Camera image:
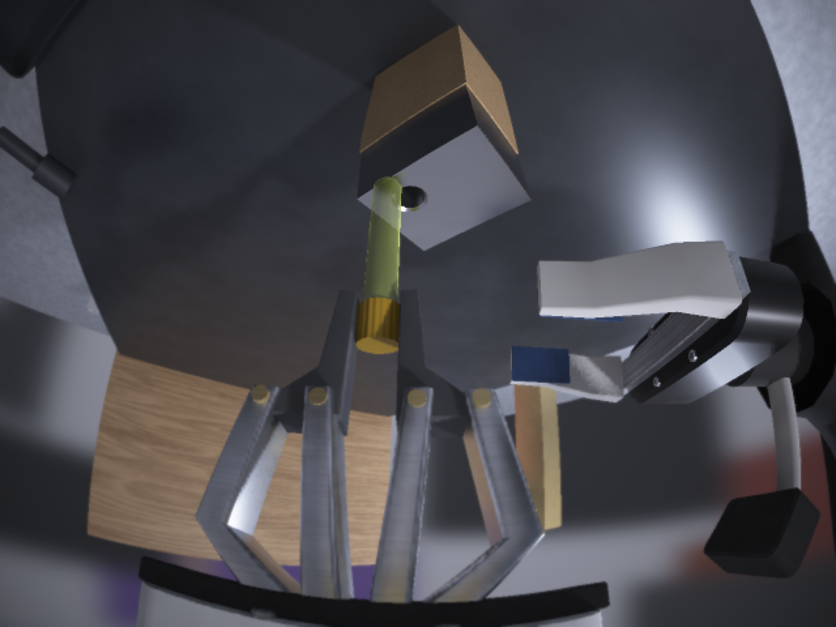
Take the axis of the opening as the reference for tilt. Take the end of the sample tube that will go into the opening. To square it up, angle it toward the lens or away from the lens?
Away from the lens

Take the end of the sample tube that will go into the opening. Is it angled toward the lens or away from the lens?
Toward the lens

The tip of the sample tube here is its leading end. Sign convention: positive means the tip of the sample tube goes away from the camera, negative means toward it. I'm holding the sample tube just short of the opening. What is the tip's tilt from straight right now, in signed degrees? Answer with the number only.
-1.9

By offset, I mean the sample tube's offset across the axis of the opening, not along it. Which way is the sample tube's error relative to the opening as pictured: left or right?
Left

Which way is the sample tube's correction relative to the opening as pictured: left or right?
Right

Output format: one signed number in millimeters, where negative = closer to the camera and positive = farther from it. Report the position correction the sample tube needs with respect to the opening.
8

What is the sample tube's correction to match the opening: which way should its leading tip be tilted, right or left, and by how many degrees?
Left, 1.9 degrees
